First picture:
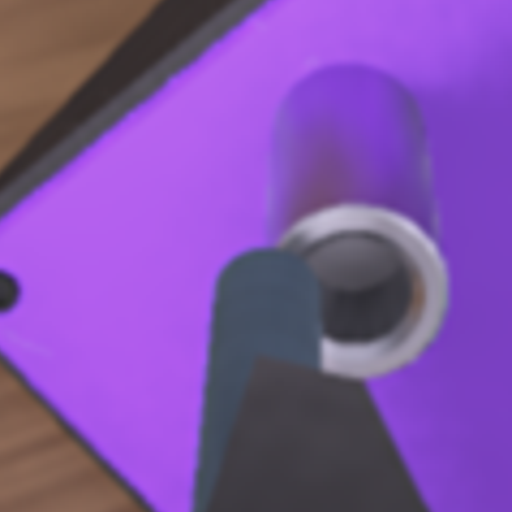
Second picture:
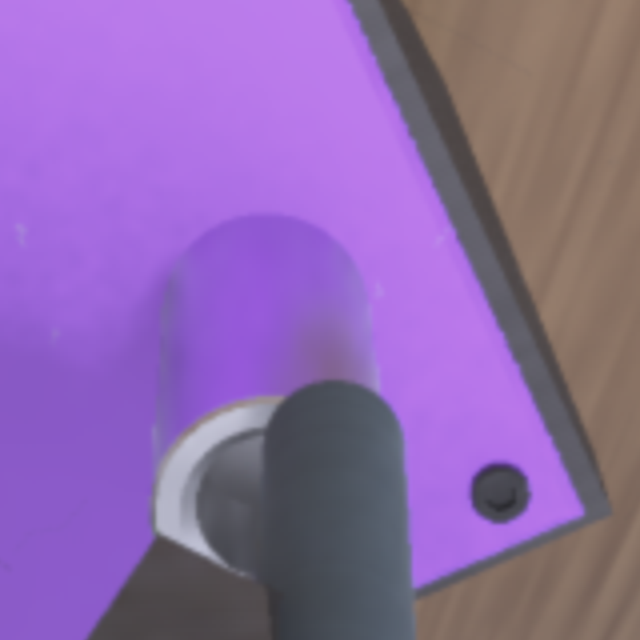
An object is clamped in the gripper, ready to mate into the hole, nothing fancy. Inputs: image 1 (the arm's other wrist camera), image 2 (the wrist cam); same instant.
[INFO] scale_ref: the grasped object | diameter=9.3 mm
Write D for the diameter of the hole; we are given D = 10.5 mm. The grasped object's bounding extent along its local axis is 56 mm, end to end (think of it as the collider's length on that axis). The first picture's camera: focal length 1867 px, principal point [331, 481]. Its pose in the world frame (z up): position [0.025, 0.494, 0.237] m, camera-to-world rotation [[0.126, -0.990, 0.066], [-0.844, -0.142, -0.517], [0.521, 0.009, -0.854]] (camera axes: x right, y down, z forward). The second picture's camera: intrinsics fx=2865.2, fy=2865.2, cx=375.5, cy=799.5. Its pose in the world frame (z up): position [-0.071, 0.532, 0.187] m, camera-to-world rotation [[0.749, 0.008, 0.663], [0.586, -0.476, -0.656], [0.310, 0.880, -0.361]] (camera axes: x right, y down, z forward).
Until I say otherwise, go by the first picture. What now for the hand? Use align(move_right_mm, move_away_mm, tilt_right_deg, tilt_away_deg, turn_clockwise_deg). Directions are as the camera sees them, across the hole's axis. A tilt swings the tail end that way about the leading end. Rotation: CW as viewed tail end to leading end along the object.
align(7.6, 2.3, 0, -2, 0)
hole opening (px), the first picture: [354, 297]
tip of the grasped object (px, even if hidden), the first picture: [267, 290]
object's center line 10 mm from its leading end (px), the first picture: [264, 344]
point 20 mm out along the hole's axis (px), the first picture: [358, 400]
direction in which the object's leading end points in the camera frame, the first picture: [-0.01, -0.52, 0.85]
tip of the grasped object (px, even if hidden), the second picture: [334, 440]
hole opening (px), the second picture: [272, 513]
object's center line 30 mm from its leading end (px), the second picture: [333, 633]
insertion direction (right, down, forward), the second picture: [-0.04, -0.48, 0.88]
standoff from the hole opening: 4.0 mm
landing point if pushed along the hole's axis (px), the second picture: [332, 418]
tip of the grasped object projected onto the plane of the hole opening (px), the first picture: [268, 272]
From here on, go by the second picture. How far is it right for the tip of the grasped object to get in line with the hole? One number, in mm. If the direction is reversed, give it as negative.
-4.4
